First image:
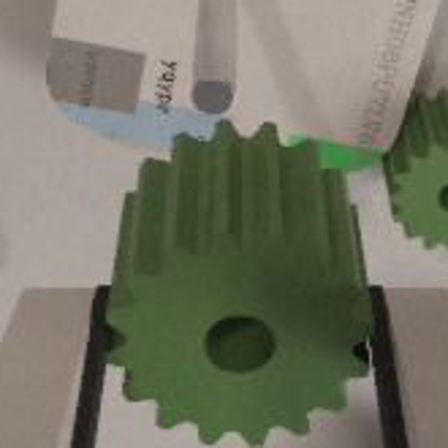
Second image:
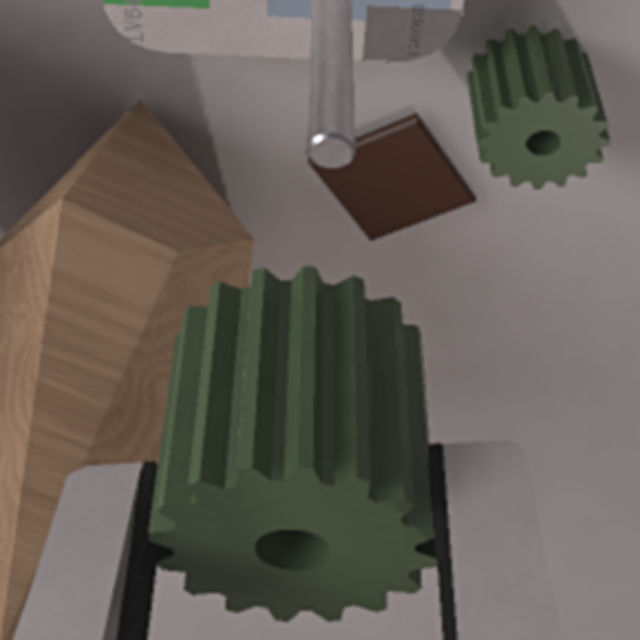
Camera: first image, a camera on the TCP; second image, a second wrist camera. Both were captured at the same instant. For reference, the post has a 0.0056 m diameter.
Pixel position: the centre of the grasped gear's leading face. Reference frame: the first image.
(239, 222)

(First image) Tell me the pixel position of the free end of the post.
(213, 97)

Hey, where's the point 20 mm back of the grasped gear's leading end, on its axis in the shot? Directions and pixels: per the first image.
(239, 341)

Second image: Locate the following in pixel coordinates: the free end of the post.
(331, 153)

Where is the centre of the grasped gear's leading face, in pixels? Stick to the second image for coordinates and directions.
(298, 349)

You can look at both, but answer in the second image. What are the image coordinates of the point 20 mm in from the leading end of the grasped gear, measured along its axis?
(292, 545)

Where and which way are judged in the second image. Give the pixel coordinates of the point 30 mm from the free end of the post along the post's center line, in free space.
(330, 365)

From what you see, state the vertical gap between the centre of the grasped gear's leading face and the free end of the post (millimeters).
28.1 mm

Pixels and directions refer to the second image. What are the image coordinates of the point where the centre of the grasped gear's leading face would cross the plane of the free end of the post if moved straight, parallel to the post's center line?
(304, 153)

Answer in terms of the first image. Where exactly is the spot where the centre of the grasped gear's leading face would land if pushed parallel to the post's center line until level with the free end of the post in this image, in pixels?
(239, 100)

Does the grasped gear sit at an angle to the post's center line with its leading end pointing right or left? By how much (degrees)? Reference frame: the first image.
0°

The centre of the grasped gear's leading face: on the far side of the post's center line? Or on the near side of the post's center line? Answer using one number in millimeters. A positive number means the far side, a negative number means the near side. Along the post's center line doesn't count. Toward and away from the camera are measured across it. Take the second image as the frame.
0.2

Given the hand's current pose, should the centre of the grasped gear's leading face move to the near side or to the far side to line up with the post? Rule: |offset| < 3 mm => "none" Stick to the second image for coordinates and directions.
none

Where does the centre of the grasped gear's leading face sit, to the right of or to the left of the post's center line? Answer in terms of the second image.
Left

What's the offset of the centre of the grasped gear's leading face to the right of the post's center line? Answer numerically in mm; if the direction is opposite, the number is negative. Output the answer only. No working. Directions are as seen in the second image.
-3.2
